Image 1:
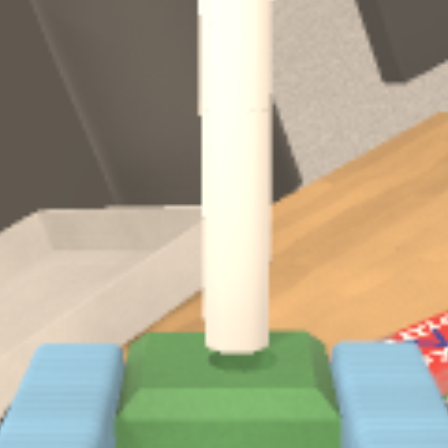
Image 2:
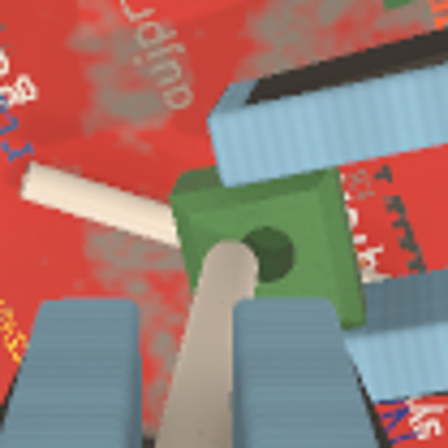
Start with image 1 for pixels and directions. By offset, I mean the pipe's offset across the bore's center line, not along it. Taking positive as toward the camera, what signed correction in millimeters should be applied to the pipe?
+5.1 mm

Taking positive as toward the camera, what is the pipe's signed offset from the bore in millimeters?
-5.1 mm

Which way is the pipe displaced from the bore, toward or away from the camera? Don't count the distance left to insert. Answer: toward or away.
away

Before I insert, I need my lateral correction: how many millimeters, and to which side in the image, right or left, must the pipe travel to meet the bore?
0.6 mm, right
